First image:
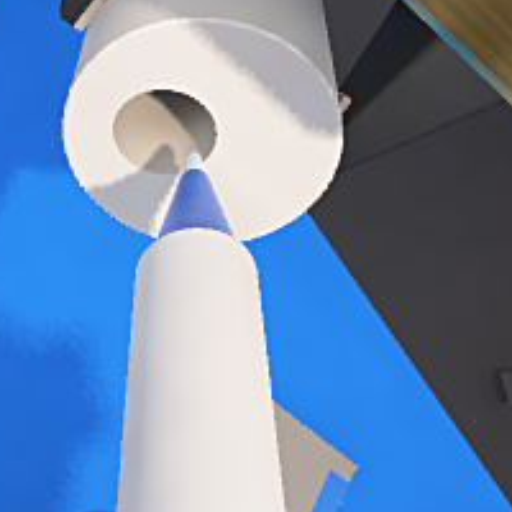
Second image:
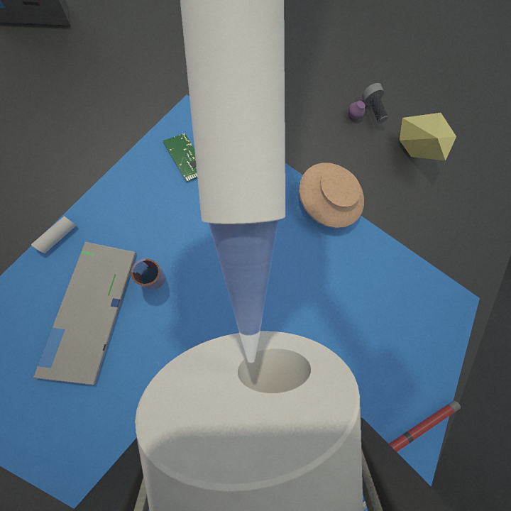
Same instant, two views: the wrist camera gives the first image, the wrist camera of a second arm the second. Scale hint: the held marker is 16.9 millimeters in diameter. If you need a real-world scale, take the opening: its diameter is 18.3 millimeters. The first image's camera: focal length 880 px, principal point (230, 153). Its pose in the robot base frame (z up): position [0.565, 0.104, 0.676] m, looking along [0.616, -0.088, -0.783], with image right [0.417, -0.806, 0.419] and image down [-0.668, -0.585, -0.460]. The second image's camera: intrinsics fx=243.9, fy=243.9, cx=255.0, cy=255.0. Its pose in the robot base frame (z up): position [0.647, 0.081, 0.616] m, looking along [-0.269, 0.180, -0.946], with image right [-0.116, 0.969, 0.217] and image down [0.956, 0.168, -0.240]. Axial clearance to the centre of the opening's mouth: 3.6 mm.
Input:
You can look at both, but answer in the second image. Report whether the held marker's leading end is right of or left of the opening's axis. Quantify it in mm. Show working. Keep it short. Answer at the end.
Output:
Leading end at (251, 360), opening at (273, 367)
Gap along the axis ≈ 3.6 mm
Pushed straight in, it lands at (252, 373)
Its miss has a component of 21.8 px left
Scale that way ≈ 4.05 px/mm
Offset = 21.8 / 4.05 = 5.4 mm
Answer: left, 5.4 mm
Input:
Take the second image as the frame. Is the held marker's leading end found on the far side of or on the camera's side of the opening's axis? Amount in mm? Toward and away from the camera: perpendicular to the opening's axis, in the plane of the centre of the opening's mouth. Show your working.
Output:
The second image: leading end at (251, 360), opening at (273, 367)
The first image: leading end at (194, 156), opening at (164, 133)
Let g be the gap along the axis, d the offset away from the second image's camera, and s the offset to the right in the second image
s ≈ -5.4 mm
In the second image it looks 1.9 mm out along the axis: 0.84 g + 0.54 d + 0.03 s = 1.9
In the first image it looks 5.4 mm across the axis (right is positive): -0.54 d - 0.84 s = 5.4
Solving: g = 3.5 mm, d = -1.6 mm
Answer: camera's side, 1.6 mm
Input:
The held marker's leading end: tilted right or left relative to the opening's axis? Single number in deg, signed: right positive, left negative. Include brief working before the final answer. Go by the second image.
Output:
Leading end at (251, 360)
50 mm back along its center line: (239, 133)
If it were straight, that would be at (230, 143)
The difference has a component of 10.9 px right
At about 5.0 px/mm, that's 10.9 / 5.0 = 2.2 mm
Its tail end leans asin(2.2 / 50) = 3° that way, so its leading end points left
Answer: -3
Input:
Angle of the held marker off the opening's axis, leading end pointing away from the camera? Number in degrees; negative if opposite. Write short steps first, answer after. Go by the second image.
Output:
If it were straight, the held marker would be seen about 59° from end-on
It's seen about 51° from end-on
Its tail end leans 59 - 51 = 8° towards the camera, so its leading end points away from the camera
Answer: 8
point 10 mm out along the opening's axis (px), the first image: (160, 168)
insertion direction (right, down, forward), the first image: [0.01, -0.60, 0.80]
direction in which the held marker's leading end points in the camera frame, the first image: [-0.04, -0.49, 0.87]
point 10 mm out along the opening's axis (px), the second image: (270, 330)
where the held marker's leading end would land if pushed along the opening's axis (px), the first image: (194, 143)
